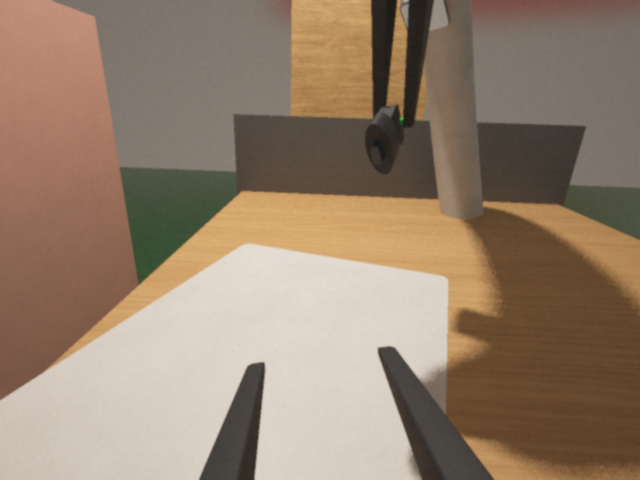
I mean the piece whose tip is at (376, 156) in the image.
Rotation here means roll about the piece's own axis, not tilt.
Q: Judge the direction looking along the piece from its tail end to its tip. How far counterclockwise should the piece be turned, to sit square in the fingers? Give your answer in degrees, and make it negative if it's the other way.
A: 6
